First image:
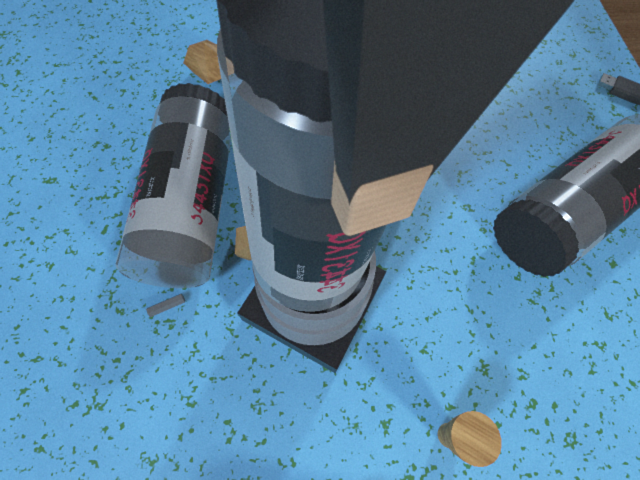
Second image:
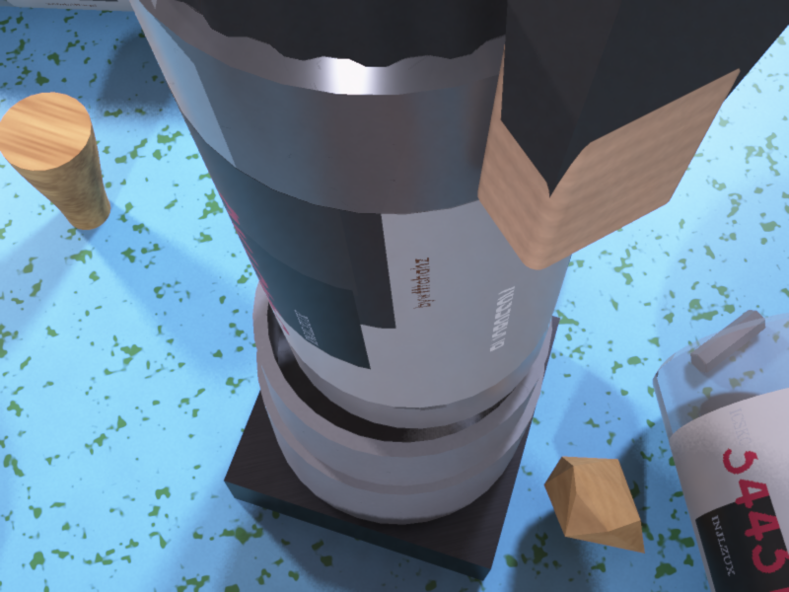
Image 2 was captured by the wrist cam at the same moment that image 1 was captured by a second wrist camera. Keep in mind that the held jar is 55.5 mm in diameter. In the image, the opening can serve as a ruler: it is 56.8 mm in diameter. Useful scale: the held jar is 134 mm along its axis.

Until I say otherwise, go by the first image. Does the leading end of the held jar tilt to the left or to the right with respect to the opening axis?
left
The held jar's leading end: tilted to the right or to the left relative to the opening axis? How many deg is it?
4 deg left
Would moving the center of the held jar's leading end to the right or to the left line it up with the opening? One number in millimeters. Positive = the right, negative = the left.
3.0
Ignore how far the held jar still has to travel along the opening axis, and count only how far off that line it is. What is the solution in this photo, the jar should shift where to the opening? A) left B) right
B
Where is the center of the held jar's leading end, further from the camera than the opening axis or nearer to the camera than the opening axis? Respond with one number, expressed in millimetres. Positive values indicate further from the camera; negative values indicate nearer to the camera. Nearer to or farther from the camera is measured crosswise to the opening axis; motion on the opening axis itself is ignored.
-0.9
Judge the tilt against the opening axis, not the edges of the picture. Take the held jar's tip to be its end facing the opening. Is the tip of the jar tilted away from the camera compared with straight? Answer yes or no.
no
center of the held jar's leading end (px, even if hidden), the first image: x=308, y=258
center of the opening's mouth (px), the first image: x=314, y=258
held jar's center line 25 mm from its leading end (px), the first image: x=311, y=235
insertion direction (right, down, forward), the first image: [-0.02, 0.42, 0.91]
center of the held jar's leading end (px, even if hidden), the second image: x=416, y=300
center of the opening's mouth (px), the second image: x=402, y=310
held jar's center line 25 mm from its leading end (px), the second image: x=412, y=251
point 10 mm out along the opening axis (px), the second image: x=403, y=290
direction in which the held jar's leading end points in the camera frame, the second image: [0.04, 0.36, 0.93]
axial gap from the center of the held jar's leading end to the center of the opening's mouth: 2.2 mm
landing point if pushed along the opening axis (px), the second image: x=415, y=304
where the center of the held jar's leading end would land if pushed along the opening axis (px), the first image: x=308, y=260
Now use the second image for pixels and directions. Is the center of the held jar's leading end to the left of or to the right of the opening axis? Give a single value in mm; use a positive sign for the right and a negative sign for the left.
2.6
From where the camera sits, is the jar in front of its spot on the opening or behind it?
behind
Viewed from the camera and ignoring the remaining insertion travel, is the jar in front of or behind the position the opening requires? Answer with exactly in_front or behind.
behind
